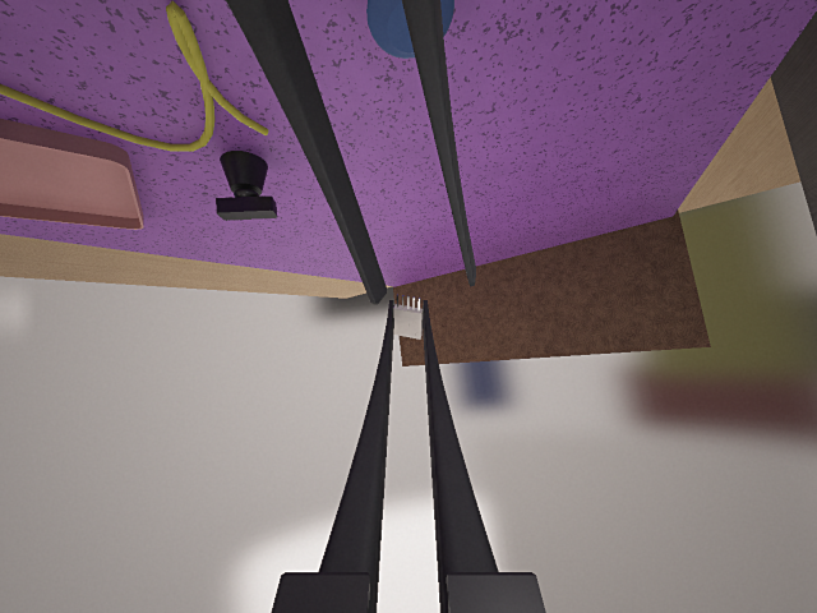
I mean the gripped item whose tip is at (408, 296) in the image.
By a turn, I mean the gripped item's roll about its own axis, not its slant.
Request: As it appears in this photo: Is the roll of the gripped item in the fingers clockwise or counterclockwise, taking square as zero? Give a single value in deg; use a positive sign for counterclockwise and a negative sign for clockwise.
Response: -14
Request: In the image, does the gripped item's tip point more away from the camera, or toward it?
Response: Toward
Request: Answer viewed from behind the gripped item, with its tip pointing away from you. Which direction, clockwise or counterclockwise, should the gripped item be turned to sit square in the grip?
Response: Clockwise
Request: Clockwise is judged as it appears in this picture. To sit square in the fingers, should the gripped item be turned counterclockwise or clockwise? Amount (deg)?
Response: 14° counterclockwise
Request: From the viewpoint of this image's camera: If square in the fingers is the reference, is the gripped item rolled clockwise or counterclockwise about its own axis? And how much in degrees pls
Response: 14° clockwise
